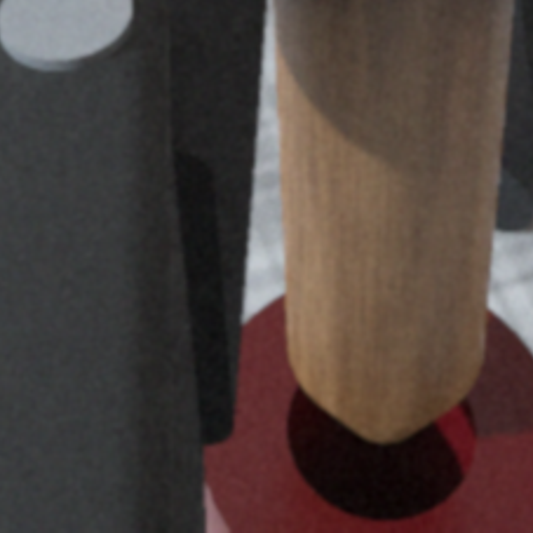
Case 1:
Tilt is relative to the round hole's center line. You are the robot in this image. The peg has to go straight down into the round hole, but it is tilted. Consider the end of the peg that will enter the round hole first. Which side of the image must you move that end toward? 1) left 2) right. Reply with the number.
1
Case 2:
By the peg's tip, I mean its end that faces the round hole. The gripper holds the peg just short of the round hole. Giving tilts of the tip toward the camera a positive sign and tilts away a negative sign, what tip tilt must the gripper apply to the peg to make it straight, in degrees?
-3.3°
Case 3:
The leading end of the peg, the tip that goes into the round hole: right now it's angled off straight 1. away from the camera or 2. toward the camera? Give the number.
2
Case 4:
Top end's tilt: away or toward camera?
away
